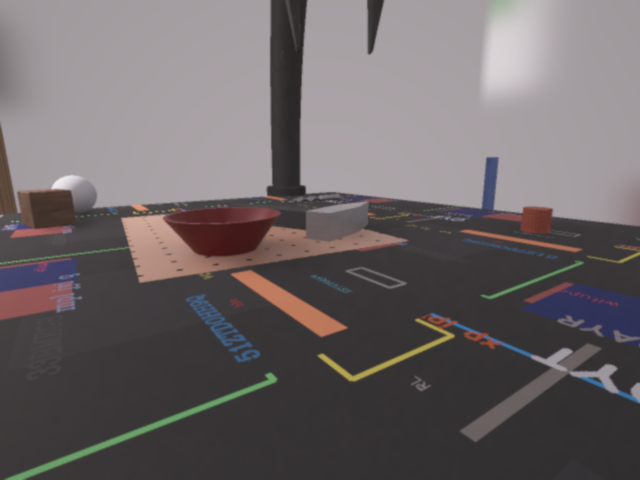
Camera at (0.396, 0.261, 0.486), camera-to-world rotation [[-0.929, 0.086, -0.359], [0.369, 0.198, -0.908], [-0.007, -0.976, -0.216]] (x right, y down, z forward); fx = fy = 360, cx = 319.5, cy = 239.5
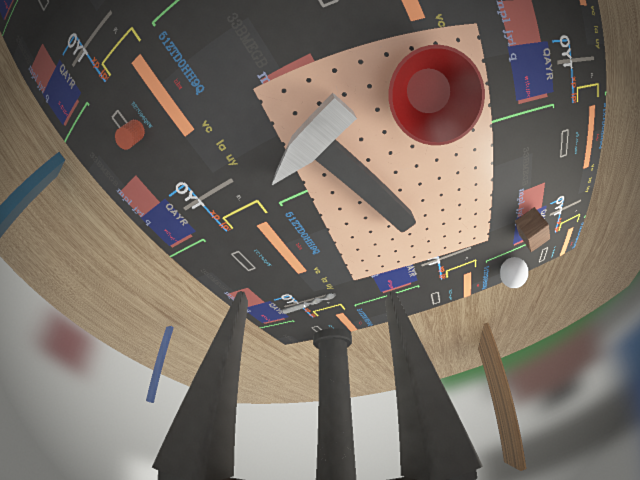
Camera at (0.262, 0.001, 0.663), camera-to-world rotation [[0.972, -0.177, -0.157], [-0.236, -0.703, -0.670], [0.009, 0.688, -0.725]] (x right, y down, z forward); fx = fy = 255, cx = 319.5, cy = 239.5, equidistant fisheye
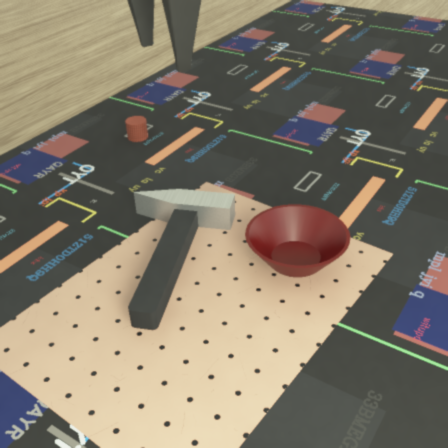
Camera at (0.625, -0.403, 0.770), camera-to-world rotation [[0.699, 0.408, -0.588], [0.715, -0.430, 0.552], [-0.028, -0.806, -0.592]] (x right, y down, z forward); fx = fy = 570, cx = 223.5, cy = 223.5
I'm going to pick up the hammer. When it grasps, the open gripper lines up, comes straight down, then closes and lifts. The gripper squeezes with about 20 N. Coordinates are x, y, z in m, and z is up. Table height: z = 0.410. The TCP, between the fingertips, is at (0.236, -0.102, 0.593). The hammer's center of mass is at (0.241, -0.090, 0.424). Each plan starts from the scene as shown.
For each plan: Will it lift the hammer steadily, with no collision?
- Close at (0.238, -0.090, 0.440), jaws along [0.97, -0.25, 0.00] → No.
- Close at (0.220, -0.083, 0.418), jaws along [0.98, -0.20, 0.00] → No.
